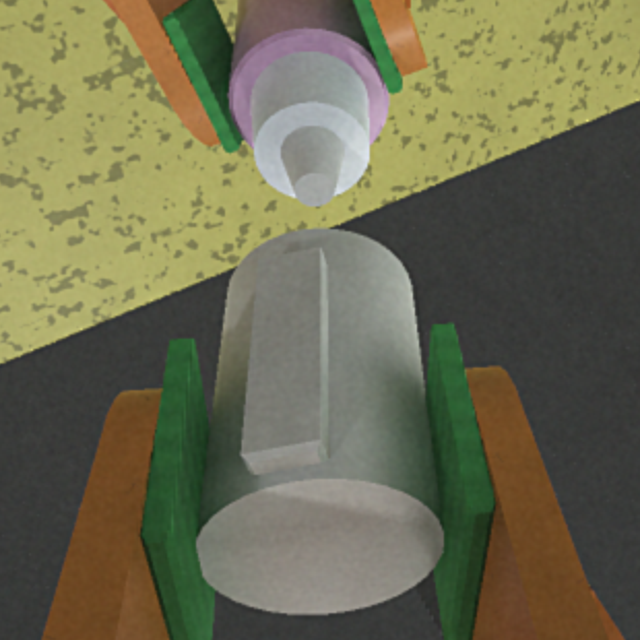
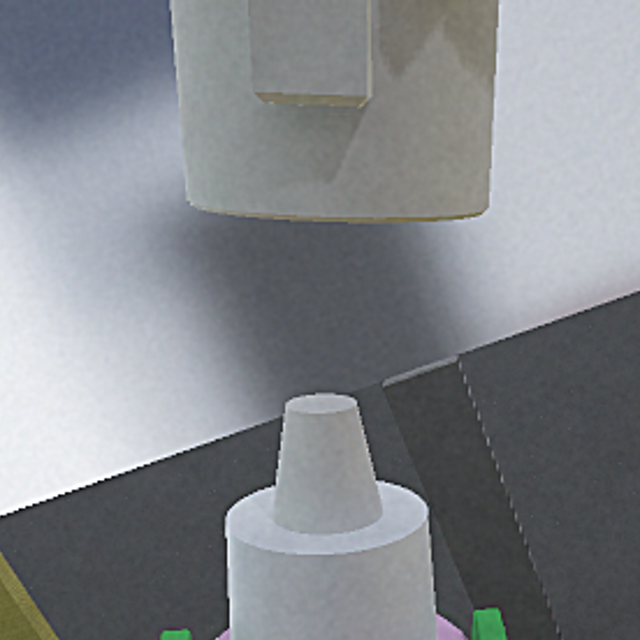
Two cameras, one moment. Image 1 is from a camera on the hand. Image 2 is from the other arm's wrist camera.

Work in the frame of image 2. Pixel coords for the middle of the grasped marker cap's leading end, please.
[340, 206]

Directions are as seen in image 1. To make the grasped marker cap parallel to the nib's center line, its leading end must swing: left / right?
left

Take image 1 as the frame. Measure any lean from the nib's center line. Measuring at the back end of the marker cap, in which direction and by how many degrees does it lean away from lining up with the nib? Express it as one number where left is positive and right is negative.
+2°

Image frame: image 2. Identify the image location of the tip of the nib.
[321, 403]

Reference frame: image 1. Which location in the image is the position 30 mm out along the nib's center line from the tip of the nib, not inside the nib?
[325, 388]

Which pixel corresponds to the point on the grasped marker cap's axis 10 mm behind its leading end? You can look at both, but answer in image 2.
[337, 35]

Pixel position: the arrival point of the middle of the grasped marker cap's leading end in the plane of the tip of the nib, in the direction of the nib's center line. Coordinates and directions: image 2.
[348, 380]

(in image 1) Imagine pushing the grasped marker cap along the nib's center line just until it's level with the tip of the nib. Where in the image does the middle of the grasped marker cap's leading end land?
[317, 231]

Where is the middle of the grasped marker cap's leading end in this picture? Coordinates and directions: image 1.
[321, 298]

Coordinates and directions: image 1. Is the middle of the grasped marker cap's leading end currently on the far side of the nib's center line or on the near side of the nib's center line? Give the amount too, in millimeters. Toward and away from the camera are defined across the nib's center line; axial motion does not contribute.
far side, 6.1 mm

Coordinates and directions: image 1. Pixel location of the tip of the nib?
[314, 190]

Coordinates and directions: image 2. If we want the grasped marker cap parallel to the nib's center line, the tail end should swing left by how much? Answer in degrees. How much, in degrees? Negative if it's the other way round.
2

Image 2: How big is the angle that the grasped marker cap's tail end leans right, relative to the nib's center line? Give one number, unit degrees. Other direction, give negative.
2

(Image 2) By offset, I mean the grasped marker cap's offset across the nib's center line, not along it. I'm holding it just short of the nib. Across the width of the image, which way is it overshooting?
To the right.

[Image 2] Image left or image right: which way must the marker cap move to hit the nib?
Image left

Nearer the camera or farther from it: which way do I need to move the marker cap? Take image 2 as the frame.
Nearer the camera.
